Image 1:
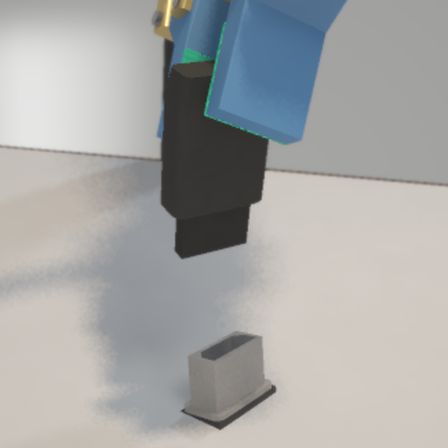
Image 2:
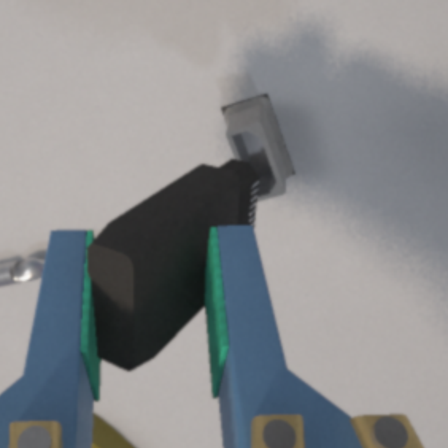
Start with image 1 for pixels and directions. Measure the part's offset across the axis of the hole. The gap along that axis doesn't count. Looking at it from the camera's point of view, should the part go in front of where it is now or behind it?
behind
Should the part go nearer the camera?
No
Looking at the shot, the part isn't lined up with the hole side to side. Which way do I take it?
Right
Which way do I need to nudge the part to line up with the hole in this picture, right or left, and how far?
Right, 3.0 mm
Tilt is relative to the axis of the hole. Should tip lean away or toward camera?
toward
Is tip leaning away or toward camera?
away
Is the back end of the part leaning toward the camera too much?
Yes
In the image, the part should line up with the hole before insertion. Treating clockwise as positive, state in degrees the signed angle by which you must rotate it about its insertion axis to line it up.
-23°
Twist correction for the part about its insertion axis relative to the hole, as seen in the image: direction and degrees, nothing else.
counterclockwise 23°
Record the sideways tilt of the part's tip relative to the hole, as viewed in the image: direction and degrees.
Left, 7°
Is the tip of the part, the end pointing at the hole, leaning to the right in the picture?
No
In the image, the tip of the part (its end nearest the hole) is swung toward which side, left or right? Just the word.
left
